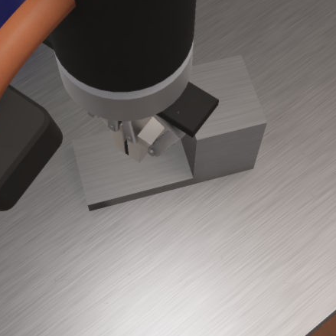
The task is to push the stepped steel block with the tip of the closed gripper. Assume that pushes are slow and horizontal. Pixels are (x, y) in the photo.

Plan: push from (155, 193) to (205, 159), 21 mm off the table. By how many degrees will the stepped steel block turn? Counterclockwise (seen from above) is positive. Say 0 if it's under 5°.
23

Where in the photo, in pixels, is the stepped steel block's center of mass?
(196, 131)
